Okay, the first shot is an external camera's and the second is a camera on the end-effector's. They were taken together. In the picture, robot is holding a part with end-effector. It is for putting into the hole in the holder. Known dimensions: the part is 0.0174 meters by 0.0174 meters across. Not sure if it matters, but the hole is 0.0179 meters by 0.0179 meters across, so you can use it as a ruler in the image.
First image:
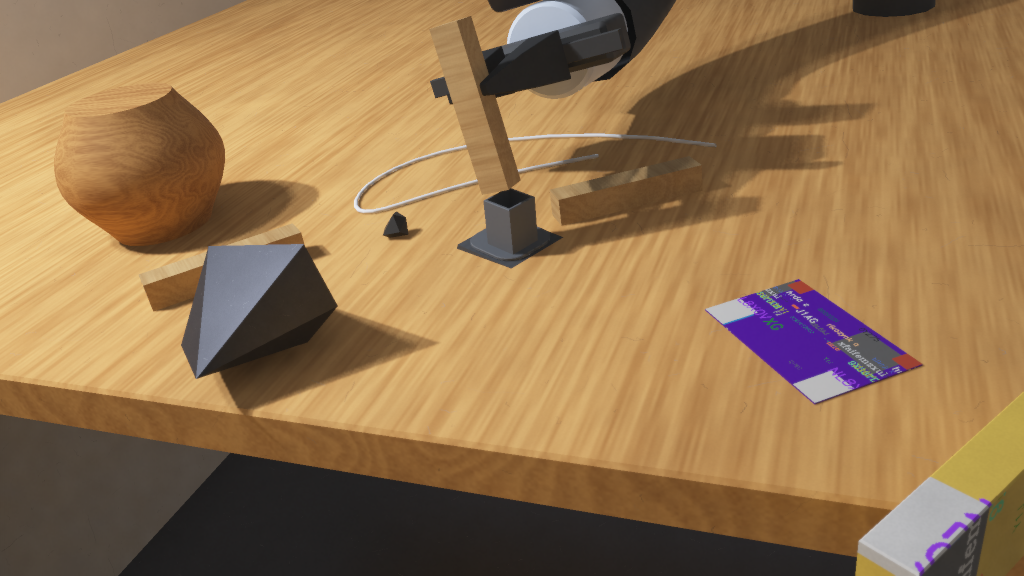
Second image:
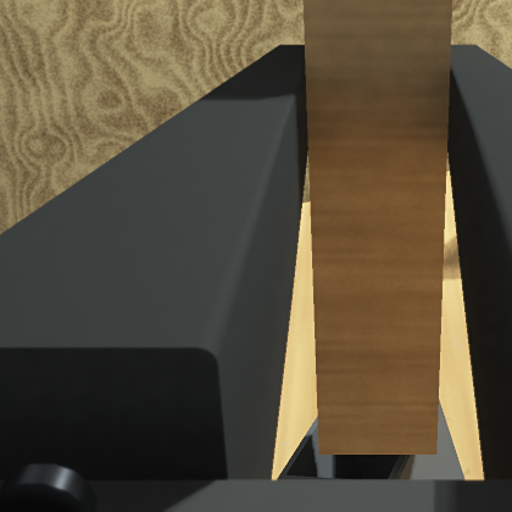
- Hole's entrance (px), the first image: [508, 198]
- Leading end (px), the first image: [501, 187]
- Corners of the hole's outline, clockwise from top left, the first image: [486, 199], [508, 188], [530, 196], [509, 208]
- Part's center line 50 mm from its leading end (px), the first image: [475, 102]
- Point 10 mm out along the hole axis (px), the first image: [507, 182]
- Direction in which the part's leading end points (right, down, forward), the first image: [0.29, 0.91, 0.31]
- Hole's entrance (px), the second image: [357, 437]
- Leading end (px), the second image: [377, 410]
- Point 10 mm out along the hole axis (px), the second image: [339, 385]
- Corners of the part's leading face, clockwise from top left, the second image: [325, 371], [430, 371], [436, 454], [318, 454]
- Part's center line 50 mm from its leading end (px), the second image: [377, 125]
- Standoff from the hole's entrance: 5 mm
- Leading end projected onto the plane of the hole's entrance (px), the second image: [387, 438]
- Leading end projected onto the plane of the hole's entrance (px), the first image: [502, 195]

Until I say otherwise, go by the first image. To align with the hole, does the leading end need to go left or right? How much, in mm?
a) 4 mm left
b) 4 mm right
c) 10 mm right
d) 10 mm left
b

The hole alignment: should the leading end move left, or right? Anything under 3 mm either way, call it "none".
Right

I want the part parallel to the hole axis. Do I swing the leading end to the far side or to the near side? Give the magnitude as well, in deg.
Far side, 14 degrees

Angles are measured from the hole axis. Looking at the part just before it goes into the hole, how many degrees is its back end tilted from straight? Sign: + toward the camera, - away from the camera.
-14°

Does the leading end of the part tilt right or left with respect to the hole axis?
Right

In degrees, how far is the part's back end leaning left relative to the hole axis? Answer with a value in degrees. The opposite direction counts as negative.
12

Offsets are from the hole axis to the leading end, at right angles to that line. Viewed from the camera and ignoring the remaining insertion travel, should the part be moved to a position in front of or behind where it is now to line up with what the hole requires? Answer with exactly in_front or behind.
in_front

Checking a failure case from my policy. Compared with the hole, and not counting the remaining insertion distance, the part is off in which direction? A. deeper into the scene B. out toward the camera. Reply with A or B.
A

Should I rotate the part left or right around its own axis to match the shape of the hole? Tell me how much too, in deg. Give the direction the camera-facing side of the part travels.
Left, 22 degrees

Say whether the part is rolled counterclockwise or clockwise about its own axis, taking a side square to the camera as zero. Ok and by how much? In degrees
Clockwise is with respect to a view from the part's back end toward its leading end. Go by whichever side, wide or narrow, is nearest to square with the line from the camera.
Clockwise, 29 degrees
